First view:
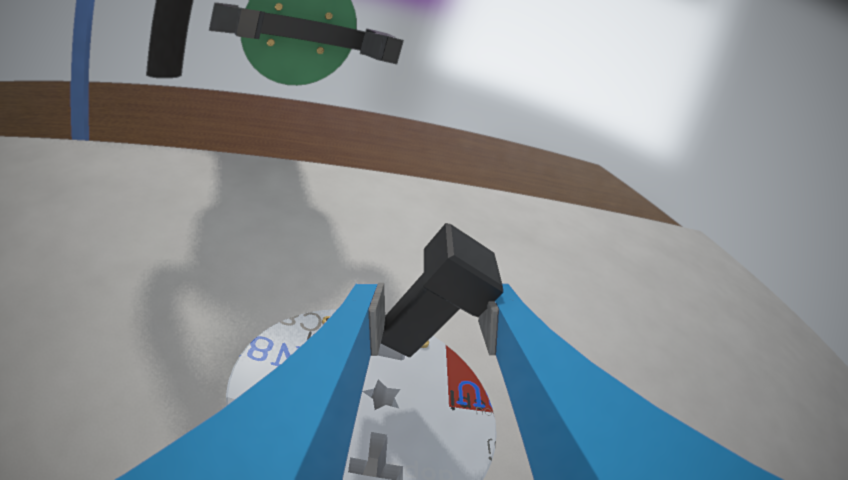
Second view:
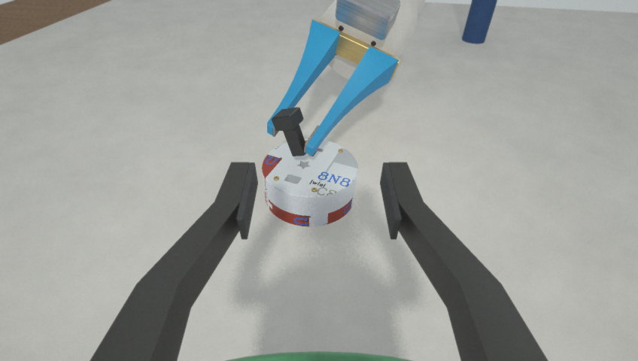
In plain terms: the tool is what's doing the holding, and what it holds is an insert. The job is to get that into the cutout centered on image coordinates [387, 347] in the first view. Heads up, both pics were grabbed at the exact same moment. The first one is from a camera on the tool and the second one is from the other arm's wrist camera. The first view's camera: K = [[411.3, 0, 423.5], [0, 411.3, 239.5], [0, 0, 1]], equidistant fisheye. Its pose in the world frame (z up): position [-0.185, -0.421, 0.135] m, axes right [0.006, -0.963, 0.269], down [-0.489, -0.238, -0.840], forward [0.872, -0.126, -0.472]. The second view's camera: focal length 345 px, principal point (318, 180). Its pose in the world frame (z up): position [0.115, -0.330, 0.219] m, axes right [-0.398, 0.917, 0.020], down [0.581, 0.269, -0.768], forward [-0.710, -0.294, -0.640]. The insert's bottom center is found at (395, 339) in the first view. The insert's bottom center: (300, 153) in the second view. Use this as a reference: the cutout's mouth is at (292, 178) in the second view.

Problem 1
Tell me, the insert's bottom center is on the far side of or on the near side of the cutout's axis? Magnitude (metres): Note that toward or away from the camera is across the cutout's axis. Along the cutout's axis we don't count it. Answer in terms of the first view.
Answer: 0.0138 m to the near side
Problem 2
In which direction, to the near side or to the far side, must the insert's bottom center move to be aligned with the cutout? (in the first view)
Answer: Far side
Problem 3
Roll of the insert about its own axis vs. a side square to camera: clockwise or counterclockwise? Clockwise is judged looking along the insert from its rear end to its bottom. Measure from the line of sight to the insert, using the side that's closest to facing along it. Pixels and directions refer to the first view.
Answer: Counterclockwise
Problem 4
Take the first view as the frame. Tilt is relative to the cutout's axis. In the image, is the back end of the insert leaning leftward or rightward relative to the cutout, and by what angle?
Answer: Rightward, 20°
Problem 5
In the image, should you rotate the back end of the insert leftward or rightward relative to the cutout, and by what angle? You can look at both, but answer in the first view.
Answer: Leftward, 20°
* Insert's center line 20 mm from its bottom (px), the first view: (435, 297)
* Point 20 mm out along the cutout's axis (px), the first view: (401, 304)
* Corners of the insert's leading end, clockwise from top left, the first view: (378, 320), (412, 338), (411, 359), (375, 341)
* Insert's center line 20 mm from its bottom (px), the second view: (292, 131)
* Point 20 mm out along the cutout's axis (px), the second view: (292, 159)
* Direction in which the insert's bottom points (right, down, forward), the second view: [0.29, 0.82, 0.49]
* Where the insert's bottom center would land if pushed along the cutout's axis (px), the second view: (300, 169)
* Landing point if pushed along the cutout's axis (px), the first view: (383, 376)
